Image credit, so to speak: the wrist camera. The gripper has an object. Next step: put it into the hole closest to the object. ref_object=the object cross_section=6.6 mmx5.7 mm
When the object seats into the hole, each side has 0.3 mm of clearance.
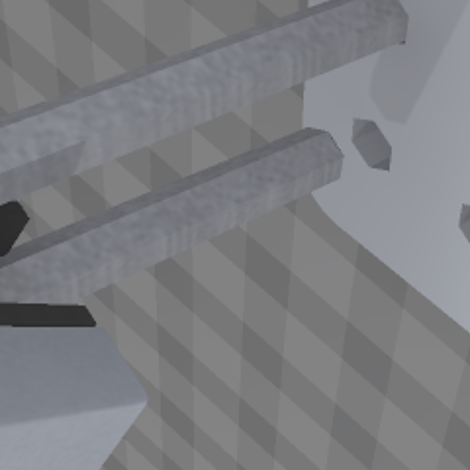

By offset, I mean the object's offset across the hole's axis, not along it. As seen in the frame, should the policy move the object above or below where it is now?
Below

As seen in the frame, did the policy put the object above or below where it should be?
Above

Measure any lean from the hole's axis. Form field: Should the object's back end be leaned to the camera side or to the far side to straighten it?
The back end should be leaned 2° to the far side.

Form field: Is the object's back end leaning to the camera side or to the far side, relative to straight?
The back end leans 2° to the camera side.

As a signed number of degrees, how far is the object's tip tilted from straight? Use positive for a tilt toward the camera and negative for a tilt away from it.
-2°

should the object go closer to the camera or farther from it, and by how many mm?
farther from the camera, 1.9 mm

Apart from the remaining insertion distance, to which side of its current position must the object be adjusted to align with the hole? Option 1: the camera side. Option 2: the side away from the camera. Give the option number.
2
